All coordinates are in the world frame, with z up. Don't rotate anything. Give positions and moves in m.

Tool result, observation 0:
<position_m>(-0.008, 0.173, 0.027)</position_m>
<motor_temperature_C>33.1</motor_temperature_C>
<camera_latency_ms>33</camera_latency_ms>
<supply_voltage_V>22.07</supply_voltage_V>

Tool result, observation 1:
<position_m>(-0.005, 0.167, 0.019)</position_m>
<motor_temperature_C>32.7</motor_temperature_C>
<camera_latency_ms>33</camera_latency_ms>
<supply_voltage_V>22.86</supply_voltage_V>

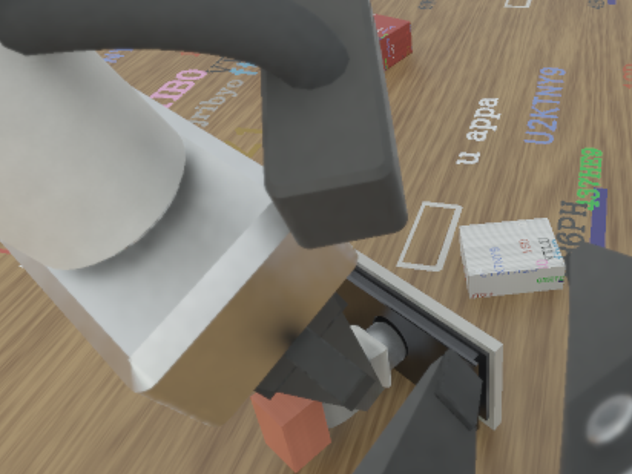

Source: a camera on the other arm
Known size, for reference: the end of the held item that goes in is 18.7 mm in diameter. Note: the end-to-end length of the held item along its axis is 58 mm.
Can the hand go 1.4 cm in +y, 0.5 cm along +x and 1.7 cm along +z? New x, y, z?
(0.000, 0.181, 0.036)

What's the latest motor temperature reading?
32.7 C
